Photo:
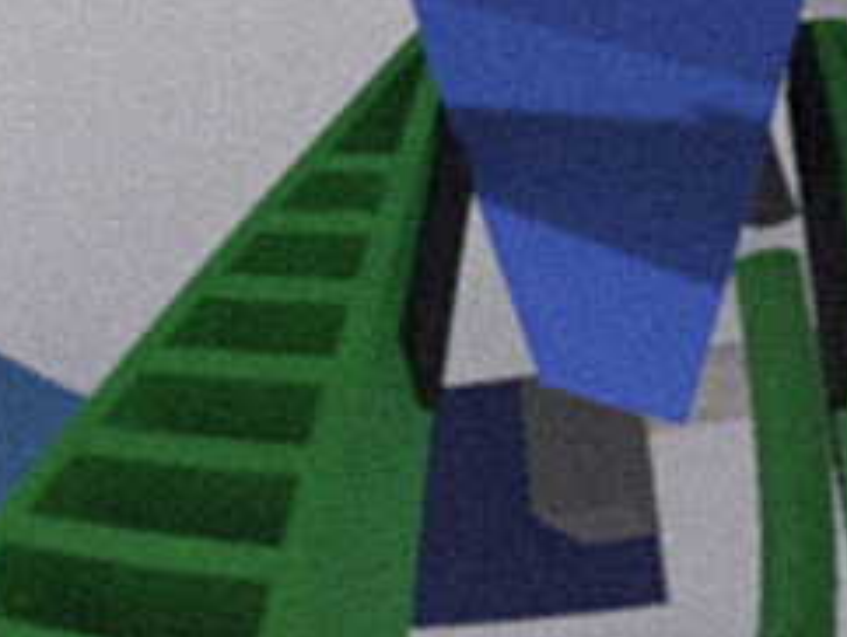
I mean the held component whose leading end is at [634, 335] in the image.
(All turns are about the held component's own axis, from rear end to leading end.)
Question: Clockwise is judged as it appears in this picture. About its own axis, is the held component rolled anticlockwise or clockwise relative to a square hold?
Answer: Clockwise
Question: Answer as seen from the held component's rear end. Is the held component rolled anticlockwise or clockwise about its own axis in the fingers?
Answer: Clockwise
